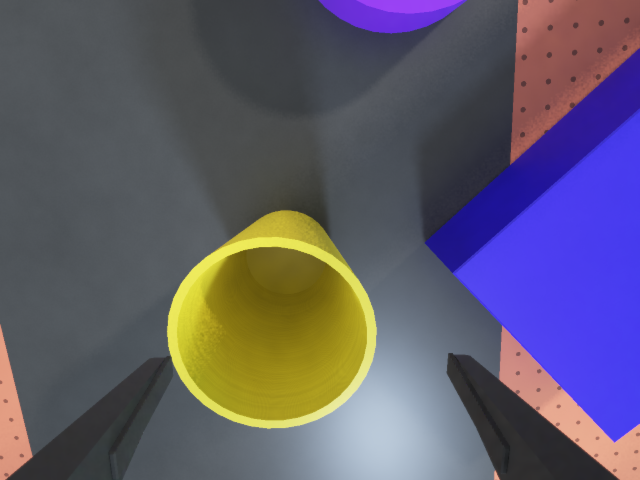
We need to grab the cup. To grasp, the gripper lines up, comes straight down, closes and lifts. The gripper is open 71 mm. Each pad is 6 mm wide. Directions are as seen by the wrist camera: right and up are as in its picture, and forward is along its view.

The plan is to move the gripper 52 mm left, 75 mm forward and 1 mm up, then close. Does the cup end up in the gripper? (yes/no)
yes

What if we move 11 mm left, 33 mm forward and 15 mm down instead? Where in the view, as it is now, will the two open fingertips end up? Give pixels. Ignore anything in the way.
(172, 385) and (387, 382)

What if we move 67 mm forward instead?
(225, 320) and (401, 318)

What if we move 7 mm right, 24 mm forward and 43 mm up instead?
(220, 206) and (448, 205)

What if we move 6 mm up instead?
(172, 342) and (447, 340)

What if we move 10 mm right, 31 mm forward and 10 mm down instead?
(234, 371) and (451, 369)

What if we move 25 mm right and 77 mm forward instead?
(290, 316) and (456, 314)

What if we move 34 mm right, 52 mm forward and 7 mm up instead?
(309, 309) and (500, 307)
